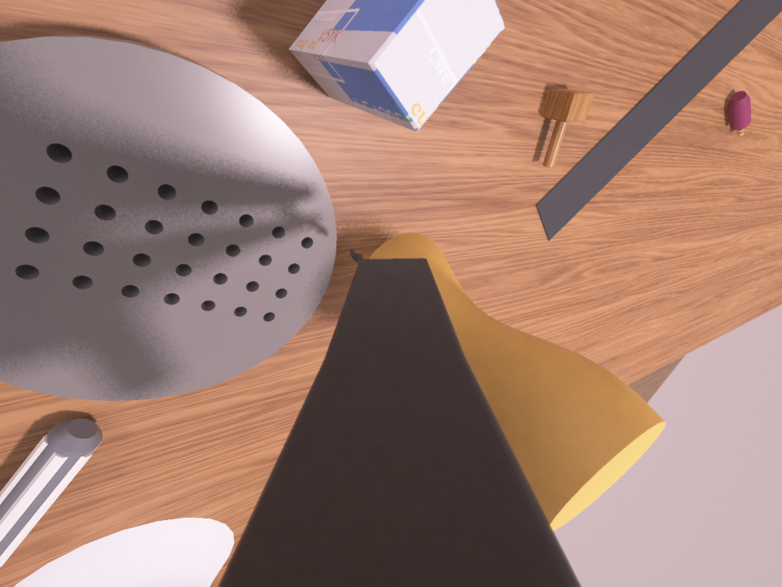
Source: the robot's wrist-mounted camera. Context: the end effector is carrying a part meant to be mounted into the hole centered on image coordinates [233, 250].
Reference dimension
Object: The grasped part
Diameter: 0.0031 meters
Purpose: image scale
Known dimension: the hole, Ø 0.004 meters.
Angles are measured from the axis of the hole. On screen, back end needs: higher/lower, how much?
Lower, 9°

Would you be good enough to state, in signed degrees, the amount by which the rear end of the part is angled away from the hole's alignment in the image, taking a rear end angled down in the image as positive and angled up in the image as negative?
-9°

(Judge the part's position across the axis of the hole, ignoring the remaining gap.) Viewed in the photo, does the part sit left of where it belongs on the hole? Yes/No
No
